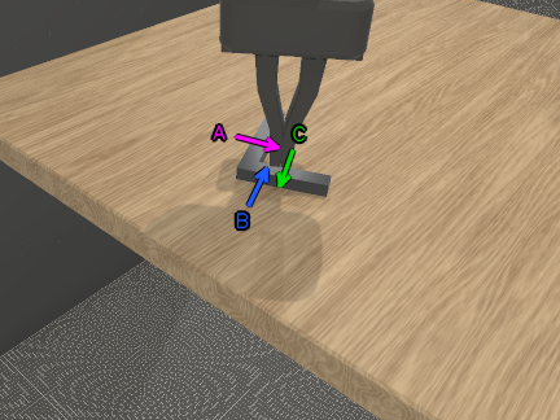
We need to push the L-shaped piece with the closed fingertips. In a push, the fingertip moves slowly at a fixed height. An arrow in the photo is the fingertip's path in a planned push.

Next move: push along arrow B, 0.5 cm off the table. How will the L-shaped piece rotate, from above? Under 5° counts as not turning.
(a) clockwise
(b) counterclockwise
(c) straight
c
